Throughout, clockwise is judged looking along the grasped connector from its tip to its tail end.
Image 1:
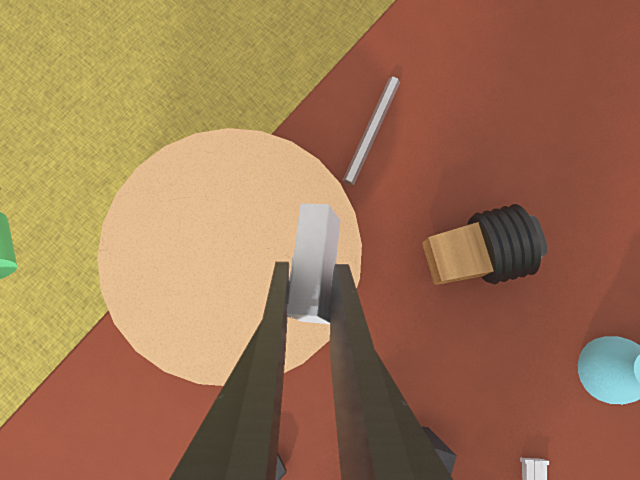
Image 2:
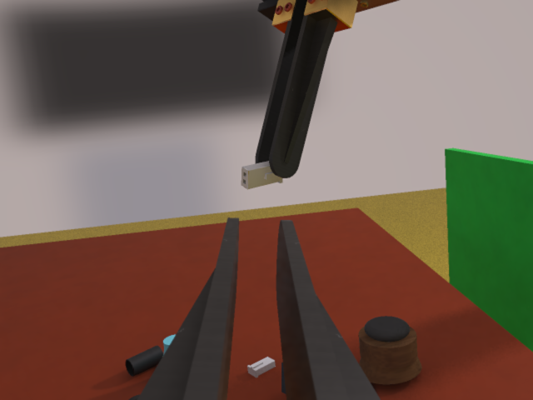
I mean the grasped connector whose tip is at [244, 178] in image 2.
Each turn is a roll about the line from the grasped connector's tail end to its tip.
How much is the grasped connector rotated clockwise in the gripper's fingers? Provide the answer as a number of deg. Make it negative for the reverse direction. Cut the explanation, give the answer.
+17
